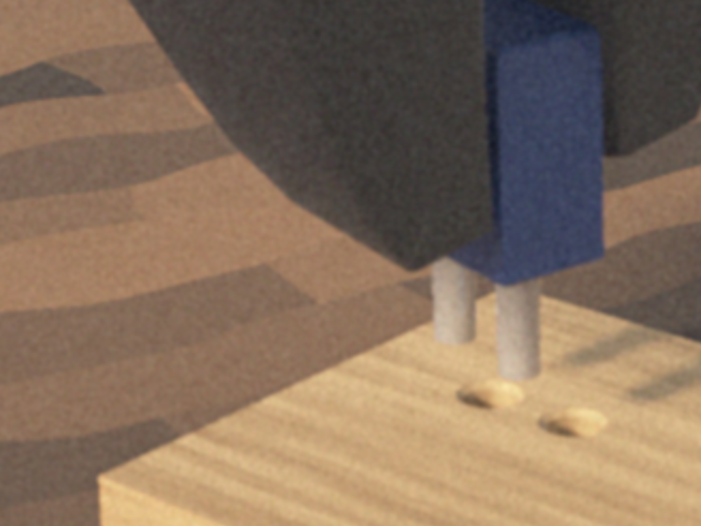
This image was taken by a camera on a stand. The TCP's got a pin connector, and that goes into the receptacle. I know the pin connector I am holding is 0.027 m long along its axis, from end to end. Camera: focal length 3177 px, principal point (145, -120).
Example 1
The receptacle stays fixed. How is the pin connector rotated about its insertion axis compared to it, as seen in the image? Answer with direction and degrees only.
clockwise 14.6 degrees
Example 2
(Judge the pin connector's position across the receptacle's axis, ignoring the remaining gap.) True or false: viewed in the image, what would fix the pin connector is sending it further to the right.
True
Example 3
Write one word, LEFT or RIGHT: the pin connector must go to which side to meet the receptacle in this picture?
RIGHT
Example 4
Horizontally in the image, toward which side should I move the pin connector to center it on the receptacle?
The right.
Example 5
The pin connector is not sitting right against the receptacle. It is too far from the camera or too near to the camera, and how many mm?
Too near to the camera, by 3.5 mm.
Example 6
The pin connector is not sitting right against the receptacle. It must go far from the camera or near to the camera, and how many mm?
Far from the camera, by 3.5 mm.
